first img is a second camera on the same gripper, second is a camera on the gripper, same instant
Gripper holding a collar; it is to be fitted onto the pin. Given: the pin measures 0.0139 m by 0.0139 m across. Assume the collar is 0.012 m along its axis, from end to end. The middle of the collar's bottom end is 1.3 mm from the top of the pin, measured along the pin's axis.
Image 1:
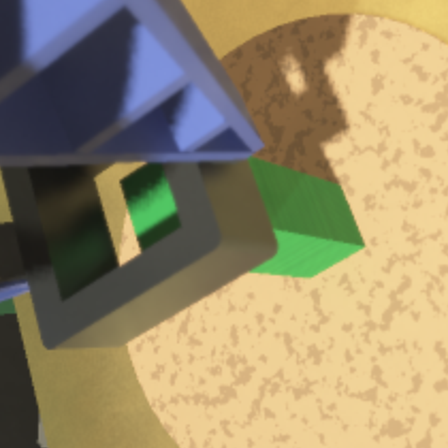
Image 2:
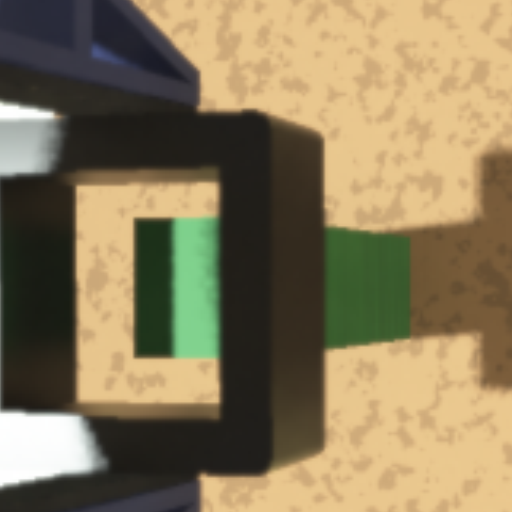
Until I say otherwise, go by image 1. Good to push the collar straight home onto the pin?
Yes. It's lined up and straight, so slide it straight on.
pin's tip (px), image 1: [164, 198]
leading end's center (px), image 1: [164, 205]
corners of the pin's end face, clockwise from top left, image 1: [119, 180], [185, 135], [213, 217], [143, 262]
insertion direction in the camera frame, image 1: [0.43, 0.15, 0.89]
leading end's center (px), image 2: [175, 293]
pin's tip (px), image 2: [198, 287]
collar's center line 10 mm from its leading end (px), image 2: [118, 293]
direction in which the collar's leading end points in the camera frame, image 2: [0.18, 0.00, 0.98]
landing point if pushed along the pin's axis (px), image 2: [182, 293]
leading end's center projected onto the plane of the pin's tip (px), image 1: [170, 206]
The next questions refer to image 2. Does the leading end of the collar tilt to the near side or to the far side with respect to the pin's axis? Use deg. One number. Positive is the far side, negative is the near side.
0
